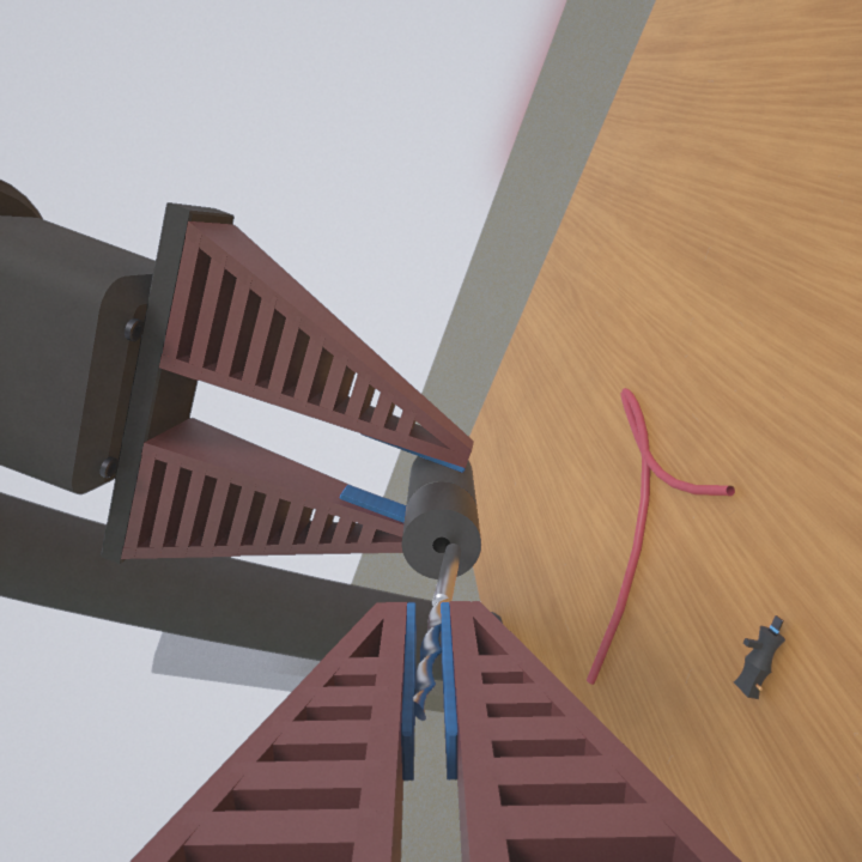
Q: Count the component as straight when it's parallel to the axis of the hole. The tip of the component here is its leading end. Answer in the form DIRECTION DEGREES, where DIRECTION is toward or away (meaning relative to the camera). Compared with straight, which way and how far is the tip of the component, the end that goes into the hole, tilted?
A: away 7
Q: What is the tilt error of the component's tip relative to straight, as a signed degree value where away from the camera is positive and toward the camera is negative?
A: +7°
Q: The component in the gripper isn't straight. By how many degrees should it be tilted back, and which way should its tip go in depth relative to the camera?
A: 7°, tip toward the camera
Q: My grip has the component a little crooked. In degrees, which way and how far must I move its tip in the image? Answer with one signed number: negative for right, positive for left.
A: 6°
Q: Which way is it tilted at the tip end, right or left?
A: right
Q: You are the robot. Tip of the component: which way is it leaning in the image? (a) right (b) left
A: a
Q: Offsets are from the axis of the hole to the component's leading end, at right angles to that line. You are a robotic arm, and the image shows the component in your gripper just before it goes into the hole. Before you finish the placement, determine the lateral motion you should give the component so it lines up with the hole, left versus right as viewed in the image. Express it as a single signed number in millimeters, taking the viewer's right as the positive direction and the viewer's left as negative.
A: -2 mm
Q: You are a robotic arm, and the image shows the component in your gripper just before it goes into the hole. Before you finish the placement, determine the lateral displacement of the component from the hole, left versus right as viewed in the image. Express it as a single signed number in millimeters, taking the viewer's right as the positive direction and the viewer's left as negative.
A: +2 mm
